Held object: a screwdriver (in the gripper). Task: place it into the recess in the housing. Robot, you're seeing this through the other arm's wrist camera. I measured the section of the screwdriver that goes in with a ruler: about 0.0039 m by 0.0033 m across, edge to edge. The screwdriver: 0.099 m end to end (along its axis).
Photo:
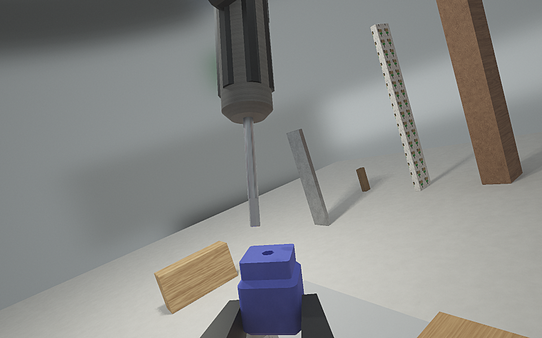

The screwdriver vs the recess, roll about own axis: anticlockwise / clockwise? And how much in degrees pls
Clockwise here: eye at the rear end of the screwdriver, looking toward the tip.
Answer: Unclear from this view: probably between 17 deg clockwise and 26 deg anticlockwise. A closer look or another angle would help.
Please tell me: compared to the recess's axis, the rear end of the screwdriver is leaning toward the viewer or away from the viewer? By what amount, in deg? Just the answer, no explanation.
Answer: 15 deg away
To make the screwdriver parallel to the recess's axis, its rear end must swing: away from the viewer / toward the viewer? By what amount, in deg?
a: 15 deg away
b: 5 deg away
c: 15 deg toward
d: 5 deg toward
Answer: c
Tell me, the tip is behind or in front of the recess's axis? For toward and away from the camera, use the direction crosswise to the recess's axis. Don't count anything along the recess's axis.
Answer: Behind
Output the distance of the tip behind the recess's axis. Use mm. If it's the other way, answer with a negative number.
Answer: 8.1
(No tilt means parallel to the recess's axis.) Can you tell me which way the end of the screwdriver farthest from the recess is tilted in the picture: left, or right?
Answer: Right
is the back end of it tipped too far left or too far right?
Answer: right
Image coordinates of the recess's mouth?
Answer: [267, 252]
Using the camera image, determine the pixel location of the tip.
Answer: [255, 226]
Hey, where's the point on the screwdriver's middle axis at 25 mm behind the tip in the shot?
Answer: [250, 157]
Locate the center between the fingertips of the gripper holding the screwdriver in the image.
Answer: [244, 16]
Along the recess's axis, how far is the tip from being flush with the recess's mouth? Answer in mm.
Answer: 7.1 mm
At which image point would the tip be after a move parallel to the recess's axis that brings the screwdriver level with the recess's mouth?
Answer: [257, 246]
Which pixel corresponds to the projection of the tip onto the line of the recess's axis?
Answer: [265, 231]
